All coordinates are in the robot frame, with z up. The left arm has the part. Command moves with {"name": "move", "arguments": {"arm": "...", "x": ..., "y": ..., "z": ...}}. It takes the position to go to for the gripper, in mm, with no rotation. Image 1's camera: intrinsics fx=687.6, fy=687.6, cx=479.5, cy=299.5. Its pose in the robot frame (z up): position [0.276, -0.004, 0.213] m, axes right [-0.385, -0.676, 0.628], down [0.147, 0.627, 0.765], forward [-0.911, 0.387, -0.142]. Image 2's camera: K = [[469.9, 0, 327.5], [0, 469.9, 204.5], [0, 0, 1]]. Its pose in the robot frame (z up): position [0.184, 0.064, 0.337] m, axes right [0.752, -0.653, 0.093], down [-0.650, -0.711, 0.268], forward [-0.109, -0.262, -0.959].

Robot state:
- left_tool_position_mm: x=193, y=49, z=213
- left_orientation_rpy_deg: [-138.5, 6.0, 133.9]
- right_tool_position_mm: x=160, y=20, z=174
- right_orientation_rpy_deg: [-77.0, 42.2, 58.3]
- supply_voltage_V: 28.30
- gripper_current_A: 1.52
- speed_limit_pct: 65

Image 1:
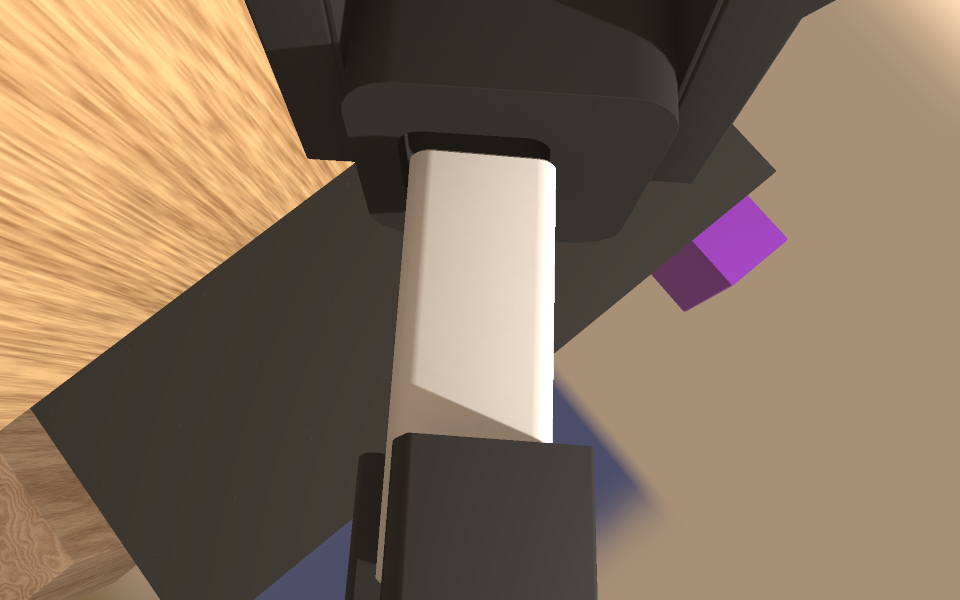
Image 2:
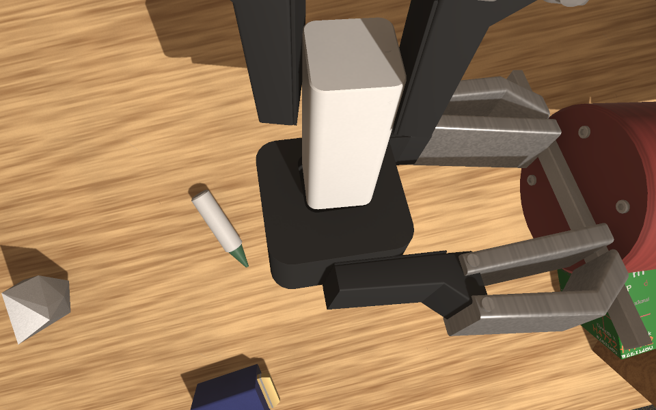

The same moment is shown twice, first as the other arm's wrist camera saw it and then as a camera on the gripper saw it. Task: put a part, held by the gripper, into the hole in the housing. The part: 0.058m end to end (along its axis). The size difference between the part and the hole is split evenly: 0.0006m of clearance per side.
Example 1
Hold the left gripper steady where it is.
{"name": "move", "arguments": {"arm": "left", "x": 193, "y": 49, "z": 213}}
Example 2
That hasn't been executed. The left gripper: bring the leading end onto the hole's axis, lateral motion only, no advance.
{"name": "move", "arguments": {"arm": "left", "x": 193, "y": 50, "z": 212}}
